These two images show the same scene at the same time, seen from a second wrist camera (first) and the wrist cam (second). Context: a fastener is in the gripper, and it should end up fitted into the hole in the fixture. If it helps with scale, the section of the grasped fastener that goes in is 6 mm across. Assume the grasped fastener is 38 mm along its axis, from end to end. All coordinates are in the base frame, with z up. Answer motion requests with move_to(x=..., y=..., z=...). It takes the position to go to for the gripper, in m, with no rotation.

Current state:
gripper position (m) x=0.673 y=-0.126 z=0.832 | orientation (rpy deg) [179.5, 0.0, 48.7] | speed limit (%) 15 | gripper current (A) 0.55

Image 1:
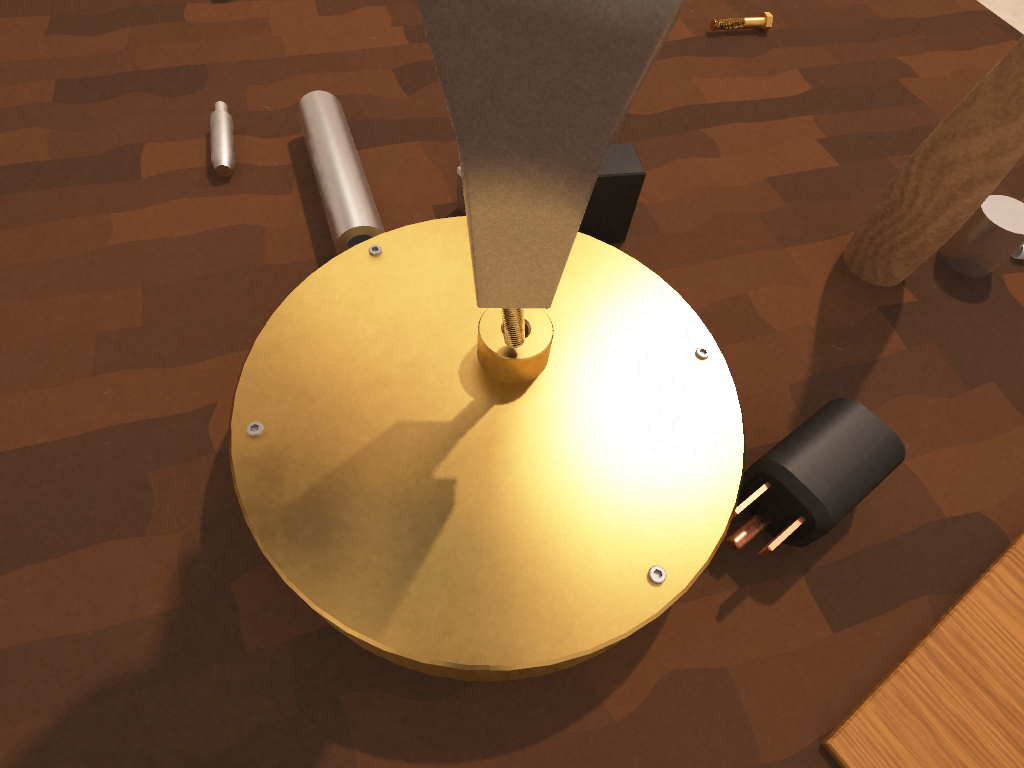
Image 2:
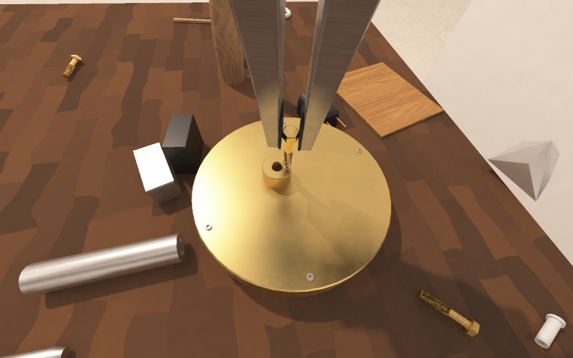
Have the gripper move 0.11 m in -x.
move_to(x=0.563, y=-0.126, z=0.832)
